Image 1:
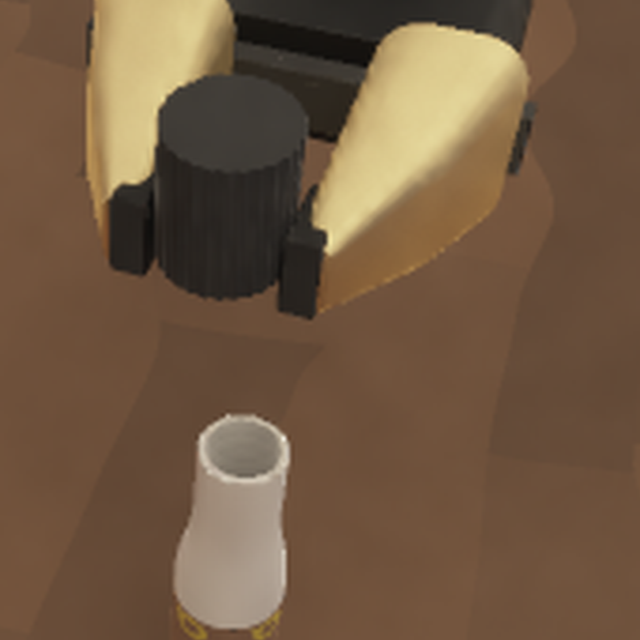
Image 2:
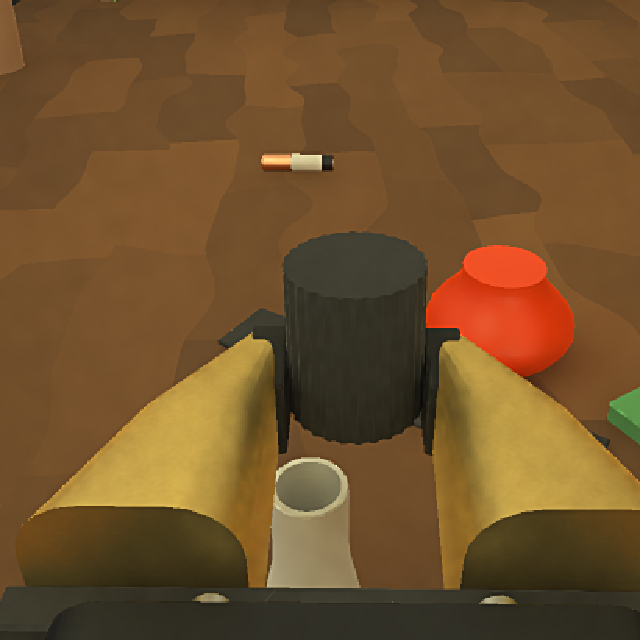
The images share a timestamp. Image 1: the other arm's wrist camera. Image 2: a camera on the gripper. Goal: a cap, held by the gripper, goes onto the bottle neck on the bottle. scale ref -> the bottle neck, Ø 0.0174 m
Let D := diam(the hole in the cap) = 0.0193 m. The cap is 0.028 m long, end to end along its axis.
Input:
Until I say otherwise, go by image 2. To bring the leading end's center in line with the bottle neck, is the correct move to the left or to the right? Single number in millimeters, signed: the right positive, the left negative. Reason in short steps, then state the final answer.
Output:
Leading end at (356, 399), bottle neck at (308, 485)
Gap along the axis ≈ 34.9 mm
Pushed straight on, it lands at (356, 534)
Its miss has a component of 46.7 px to the right
Scale that way ≈ 4.78 px/mm
Offset = 46.7 / 4.78 = 9.8 mm
So: -9.8
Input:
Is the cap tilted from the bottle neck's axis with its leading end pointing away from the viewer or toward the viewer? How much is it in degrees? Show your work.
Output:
If it were straight, the cap would be seen about 50° from end-on
It's seen about 53° from end-on
Its back end leans 53 - 50 = 3° away from the viewer, so its leading end points toward the viewer
So: Toward, 3°
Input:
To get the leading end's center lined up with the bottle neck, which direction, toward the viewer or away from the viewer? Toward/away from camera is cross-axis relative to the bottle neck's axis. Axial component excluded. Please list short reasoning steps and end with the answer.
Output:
Image 2: leading end at (356, 399), bottle neck at (308, 485)
Image 1: leading end at (223, 250), bottle neck at (243, 448)
Let g be the gap along the axis, d the offset away from image 2's camera, and s the offset to the right in image 2
s ≈ 9.8 mm
In image 2 it looks 14.2 mm out along the axis: 0.69 g + 0.72 d - 0.03 s = 14.2
In image 1 it looks 34.2 mm out along the axis: 0.65 g - 0.74 d + 0.14 s = 34.2
Solving: g = 35.1 mm, d = -13.5 mm
So: Away
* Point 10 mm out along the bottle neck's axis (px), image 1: (247, 413)
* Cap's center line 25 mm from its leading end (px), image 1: (230, 136)
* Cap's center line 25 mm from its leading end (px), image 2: (355, 278)
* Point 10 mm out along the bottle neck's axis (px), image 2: (307, 451)
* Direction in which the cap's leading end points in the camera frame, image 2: [0.01, 0.91, 0.42]
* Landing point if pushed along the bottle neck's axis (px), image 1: (212, 387)
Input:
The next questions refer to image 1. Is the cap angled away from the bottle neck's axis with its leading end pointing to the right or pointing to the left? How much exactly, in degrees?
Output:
0°
